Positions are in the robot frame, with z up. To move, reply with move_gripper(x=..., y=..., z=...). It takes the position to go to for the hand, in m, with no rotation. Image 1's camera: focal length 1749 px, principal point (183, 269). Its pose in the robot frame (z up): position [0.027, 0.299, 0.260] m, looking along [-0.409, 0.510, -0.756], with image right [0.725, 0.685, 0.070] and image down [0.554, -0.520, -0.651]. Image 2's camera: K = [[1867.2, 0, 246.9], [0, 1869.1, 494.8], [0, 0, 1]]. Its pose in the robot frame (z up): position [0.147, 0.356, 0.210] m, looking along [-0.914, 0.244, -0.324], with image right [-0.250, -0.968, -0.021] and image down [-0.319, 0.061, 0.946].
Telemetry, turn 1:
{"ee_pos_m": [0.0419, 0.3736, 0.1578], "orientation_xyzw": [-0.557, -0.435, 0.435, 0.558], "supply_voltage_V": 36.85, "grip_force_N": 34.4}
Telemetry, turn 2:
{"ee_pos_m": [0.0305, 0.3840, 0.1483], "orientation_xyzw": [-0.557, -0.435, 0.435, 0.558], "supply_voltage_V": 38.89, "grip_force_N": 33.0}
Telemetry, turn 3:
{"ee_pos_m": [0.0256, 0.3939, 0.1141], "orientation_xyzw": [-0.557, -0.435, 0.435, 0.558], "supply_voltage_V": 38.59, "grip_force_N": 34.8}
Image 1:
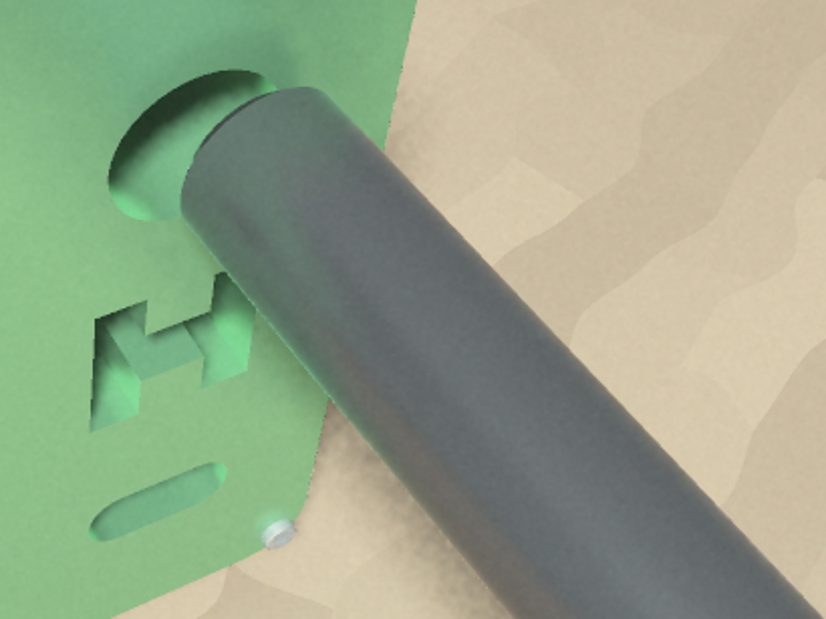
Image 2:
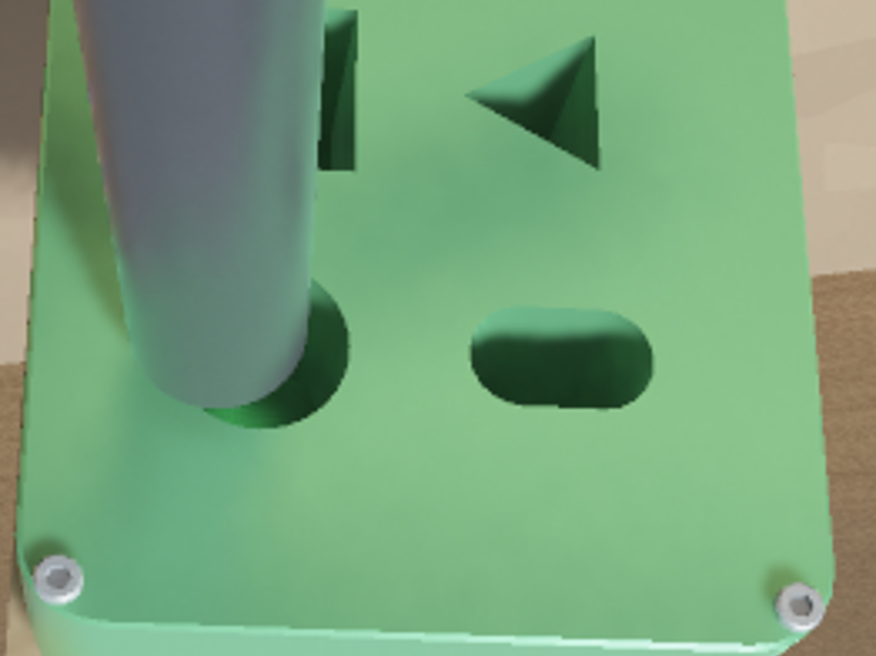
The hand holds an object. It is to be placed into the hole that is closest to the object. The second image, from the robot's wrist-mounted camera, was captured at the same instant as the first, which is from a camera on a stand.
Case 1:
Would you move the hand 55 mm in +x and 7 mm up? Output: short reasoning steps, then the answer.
Now at [0.0256, 0.3939, 0.1141]
Move by [0.0550, 0.0000, 0.0070]
x: 0.0256 + 0.0550 = 0.0806
y: 0.3939 + 0.0000 = 0.3939
z: 0.1141 + 0.0070 = 0.1211
Final answer: move_gripper(x=0.0806, y=0.3939, z=0.1211)
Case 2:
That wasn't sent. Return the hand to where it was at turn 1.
move_gripper(x=0.0419, y=0.3736, z=0.1578)
